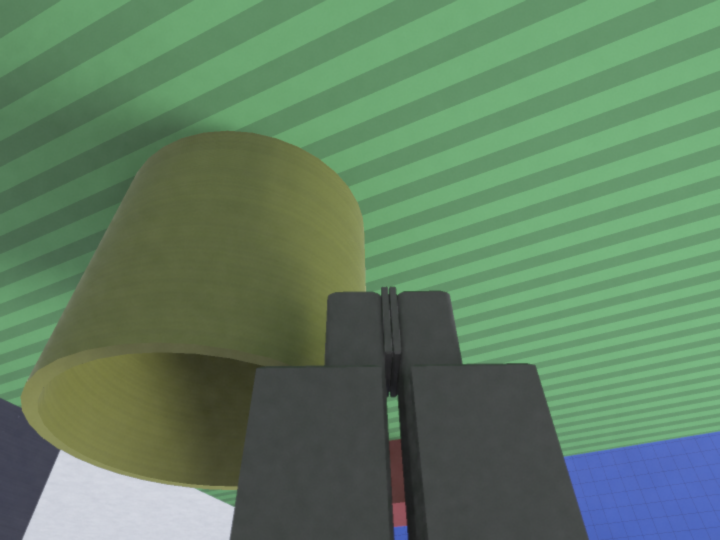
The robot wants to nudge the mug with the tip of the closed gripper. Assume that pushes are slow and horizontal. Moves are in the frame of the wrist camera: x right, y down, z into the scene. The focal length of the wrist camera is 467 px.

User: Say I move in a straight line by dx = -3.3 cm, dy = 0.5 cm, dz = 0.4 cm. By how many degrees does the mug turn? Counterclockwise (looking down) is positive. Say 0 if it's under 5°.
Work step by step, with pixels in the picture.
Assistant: The push goes from [387, 311] to [239, 330].
In the picture, it goes mostly left.
The center of mass is at [246, 308]. Projected to the push's height, it's at [227, 407].
The push's line passes above the center of mass.
Pushing left, above the center of mass, turns it counterclockwise.
Answer: 23

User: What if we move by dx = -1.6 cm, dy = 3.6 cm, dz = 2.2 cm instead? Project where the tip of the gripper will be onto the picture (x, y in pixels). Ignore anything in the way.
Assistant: [323, 440]

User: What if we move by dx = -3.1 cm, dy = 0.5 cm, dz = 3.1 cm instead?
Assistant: [271, 318]

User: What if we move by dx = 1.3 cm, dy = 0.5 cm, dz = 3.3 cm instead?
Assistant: [424, 319]

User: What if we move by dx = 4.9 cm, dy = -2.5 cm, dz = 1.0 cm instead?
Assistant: [585, 204]

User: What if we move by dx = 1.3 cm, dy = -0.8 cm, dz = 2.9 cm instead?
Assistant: [428, 272]

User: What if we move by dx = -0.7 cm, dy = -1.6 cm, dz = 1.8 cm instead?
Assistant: [356, 241]

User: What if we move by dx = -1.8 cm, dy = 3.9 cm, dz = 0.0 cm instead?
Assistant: [307, 490]
